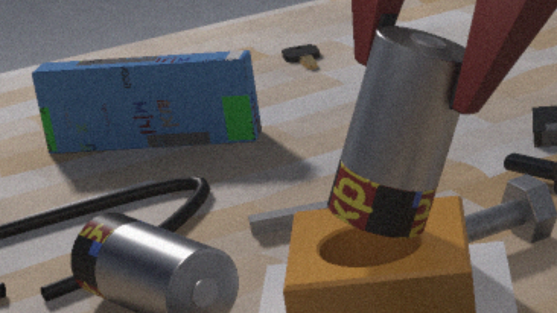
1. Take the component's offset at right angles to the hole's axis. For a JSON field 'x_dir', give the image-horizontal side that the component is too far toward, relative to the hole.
right
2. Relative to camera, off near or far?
Far
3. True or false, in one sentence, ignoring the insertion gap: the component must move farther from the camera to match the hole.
False, it must not move farther from the camera.
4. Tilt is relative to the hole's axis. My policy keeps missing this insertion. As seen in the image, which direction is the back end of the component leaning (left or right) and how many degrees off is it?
Right, 21.8 degrees
